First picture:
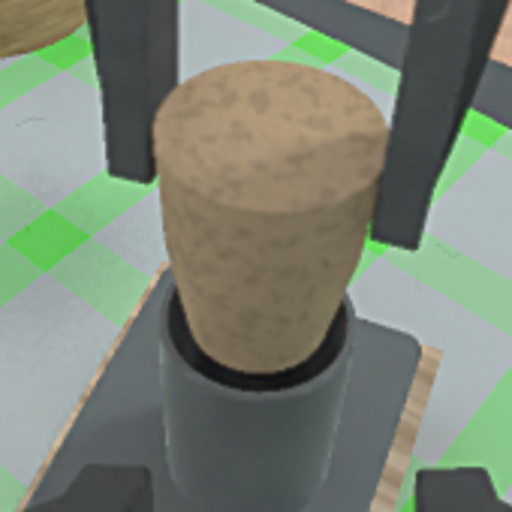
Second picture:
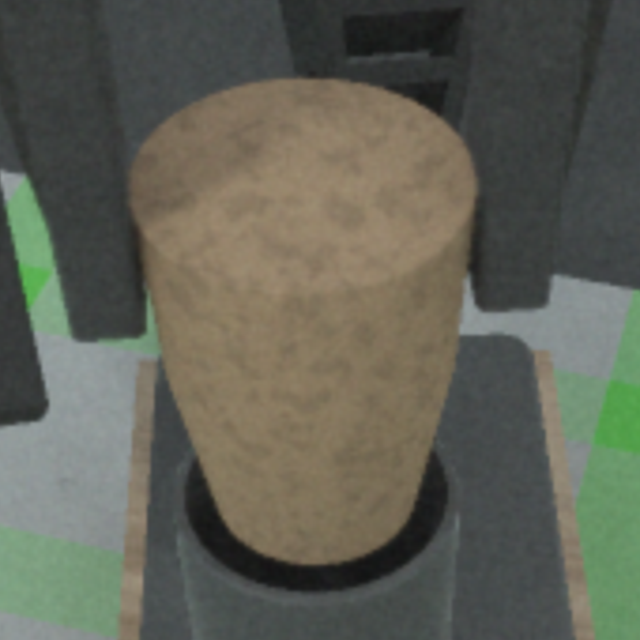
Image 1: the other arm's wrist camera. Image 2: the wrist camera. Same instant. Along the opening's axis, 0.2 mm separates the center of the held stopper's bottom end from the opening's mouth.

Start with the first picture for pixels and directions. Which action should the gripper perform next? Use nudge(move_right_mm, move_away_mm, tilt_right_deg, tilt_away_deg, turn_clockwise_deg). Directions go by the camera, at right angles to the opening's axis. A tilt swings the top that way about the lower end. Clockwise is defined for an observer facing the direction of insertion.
nudge(0.0, 0.0, 0, 0, 0)
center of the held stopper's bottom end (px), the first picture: (258, 315)
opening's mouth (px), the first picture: (258, 316)
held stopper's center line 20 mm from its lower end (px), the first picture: (265, 214)
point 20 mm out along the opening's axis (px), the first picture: (266, 214)
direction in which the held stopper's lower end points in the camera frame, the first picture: [-0.12, 0.64, 0.76]
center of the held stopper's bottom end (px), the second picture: (316, 487)
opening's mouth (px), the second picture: (316, 489)
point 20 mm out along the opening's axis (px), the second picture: (309, 325)
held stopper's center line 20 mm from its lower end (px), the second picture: (309, 322)
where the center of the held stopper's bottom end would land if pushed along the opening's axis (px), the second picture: (316, 489)
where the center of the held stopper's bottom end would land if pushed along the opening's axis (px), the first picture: (257, 316)
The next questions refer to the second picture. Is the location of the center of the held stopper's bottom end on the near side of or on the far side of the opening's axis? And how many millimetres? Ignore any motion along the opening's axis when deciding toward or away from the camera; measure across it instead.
0.0 mm
